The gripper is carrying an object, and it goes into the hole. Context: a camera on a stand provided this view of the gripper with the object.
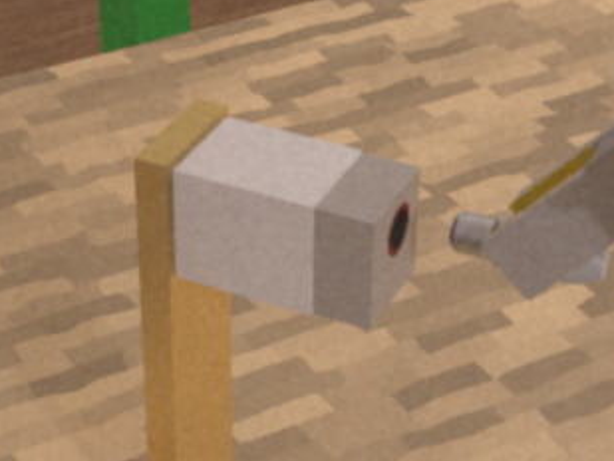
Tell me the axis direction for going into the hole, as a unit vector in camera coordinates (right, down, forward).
[-0.90, -0.25, 0.36]

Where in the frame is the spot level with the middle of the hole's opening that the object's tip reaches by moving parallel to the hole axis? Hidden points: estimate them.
(399, 216)

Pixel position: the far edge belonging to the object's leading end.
(456, 231)

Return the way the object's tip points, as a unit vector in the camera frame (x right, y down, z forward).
[-0.93, -0.21, 0.31]

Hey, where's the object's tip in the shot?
(453, 230)

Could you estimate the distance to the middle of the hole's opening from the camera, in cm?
55.7 cm

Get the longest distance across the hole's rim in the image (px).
44 px

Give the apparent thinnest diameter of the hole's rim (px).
13 px

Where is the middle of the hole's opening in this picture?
(398, 229)

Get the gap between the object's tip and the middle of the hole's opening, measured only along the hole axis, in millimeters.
17 mm

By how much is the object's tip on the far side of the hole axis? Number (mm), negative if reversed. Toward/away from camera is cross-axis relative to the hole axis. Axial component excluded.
-3

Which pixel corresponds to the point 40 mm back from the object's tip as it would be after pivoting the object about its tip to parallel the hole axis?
(584, 264)

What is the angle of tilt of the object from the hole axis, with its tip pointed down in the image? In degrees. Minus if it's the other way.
+2.4

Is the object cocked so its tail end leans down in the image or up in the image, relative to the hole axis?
Up

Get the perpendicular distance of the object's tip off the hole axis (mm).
5 mm
